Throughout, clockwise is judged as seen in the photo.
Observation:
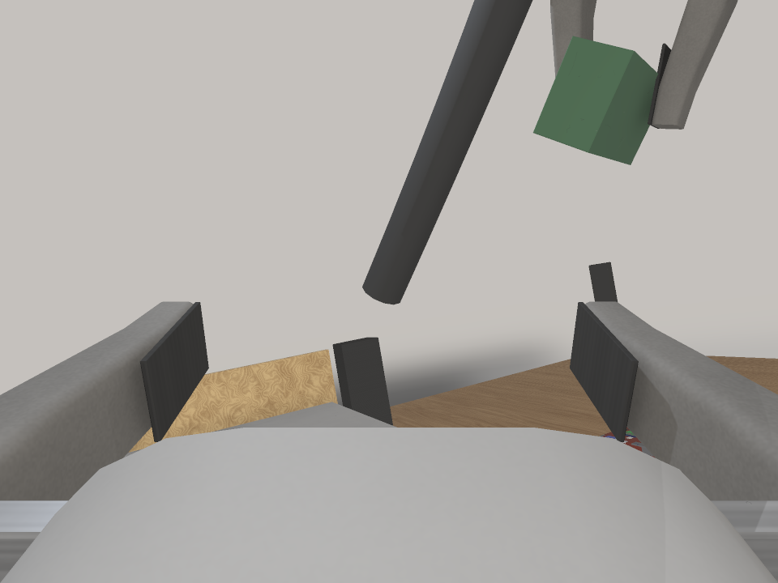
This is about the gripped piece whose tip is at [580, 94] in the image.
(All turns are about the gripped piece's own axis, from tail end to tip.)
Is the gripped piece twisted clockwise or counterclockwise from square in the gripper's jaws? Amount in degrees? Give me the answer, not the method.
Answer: Clockwise, 16 deg
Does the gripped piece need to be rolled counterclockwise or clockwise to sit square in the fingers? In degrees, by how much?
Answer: Counterclockwise, 16 deg
